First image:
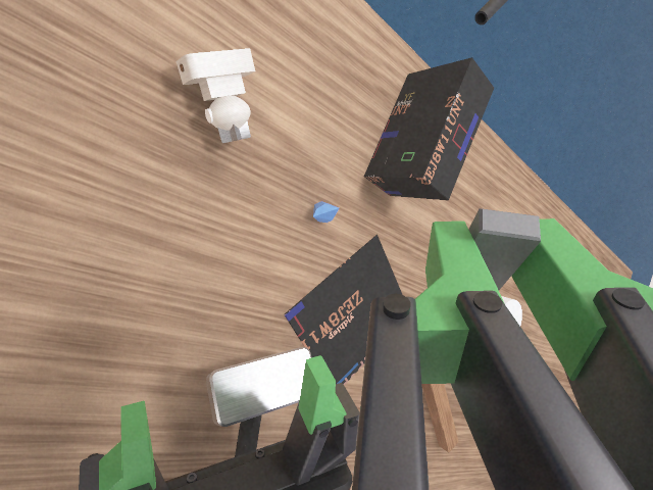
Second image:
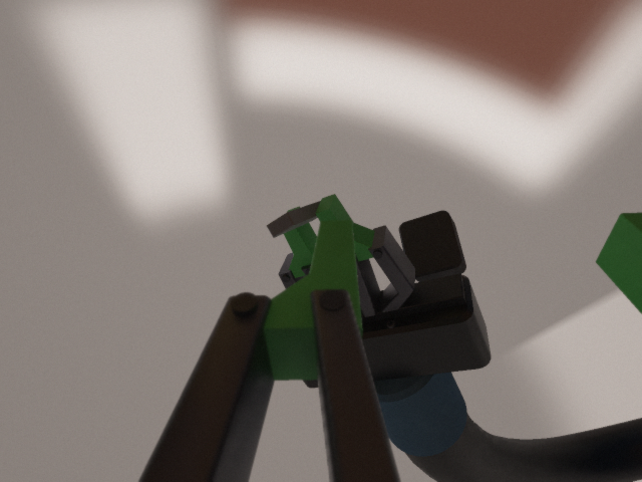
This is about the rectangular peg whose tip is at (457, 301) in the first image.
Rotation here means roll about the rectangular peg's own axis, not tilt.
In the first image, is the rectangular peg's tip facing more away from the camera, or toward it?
Away
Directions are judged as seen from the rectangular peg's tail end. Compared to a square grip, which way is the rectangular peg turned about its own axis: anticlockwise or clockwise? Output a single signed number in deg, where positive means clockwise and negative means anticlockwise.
11.6
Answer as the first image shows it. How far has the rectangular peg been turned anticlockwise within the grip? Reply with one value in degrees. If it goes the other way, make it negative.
-11.6
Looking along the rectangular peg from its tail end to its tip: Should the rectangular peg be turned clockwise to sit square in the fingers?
No
